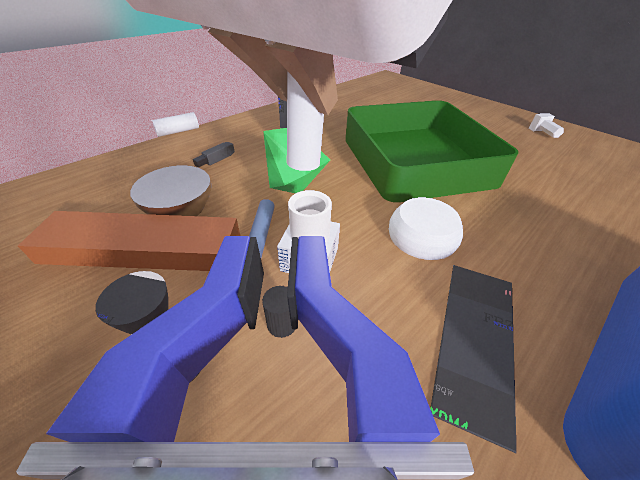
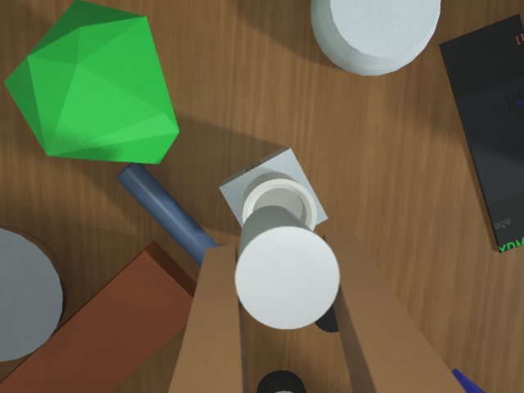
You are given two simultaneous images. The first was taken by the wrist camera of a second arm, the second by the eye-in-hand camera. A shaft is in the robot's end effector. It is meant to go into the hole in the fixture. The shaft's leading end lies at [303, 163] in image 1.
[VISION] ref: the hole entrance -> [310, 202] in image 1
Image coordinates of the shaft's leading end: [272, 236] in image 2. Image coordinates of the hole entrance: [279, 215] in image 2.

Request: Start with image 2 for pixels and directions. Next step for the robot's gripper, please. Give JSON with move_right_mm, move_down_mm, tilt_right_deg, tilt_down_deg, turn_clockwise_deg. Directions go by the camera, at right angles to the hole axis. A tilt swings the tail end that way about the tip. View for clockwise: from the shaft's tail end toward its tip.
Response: {"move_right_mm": 4.5, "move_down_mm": -0.9, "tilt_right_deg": 1, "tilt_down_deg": 5, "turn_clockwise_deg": 0}
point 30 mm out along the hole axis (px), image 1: [309, 159]
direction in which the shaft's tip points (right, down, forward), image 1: [-0.08, 0.77, 0.64]
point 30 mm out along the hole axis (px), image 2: [288, 236]
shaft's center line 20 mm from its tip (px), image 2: [277, 249]
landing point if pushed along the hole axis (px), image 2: [267, 218]
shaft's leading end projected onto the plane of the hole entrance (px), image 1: [303, 200]
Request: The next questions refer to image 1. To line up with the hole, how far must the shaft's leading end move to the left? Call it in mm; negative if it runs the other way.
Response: -3.8
